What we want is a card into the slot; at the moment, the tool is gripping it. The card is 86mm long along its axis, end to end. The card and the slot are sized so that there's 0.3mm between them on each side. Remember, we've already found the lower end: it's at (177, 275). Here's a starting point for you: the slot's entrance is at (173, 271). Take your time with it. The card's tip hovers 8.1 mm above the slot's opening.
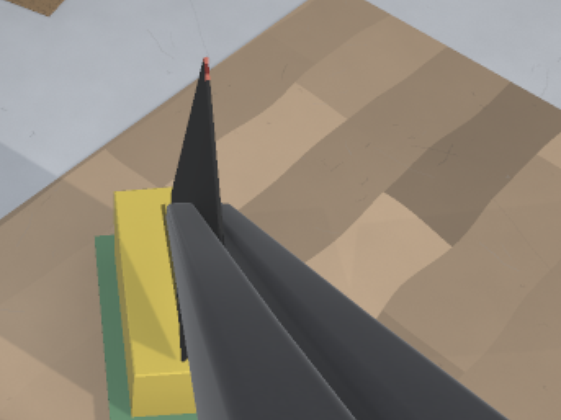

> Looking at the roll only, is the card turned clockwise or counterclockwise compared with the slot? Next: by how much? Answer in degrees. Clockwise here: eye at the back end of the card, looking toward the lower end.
3 deg clockwise
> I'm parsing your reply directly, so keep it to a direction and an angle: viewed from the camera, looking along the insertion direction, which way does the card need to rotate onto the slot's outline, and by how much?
counterclockwise 3°
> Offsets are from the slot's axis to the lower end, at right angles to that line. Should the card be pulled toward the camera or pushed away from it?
pushed
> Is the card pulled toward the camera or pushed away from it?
pulled
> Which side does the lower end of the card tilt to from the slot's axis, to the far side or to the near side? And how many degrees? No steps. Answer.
15 deg to the far side
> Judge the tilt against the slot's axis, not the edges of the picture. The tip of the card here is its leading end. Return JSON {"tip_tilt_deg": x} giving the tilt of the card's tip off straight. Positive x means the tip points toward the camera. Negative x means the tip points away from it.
{"tip_tilt_deg": -15}
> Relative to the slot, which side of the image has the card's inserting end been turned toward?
Left
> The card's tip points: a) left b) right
a
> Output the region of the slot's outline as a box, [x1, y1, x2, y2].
[160, 205, 187, 347]
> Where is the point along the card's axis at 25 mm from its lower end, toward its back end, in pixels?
(184, 256)
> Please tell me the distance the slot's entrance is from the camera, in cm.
22.3 cm
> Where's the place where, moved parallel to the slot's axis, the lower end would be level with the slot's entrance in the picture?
(175, 287)
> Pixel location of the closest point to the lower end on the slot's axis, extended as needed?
(175, 259)
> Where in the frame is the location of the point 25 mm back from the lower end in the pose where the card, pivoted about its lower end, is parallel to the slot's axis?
(183, 235)
